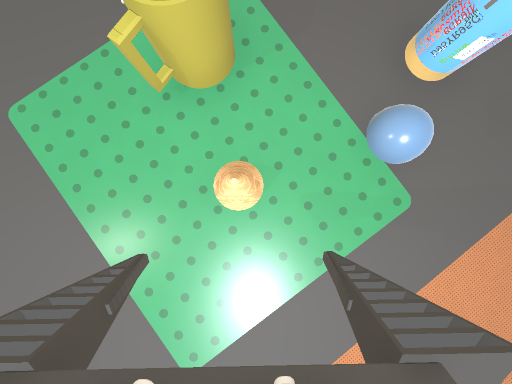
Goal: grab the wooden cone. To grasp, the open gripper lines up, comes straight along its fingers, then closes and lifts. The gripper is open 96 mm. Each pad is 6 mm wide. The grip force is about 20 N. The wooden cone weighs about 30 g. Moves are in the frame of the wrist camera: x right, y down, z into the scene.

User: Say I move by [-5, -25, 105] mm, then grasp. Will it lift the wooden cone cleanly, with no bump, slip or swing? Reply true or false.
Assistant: false

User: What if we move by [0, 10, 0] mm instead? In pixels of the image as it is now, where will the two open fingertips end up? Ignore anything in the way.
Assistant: [148, 276] and [322, 273]

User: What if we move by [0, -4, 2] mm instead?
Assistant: [150, 249] and [321, 247]

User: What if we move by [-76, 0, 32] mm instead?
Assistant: [68, 242] and [202, 240]
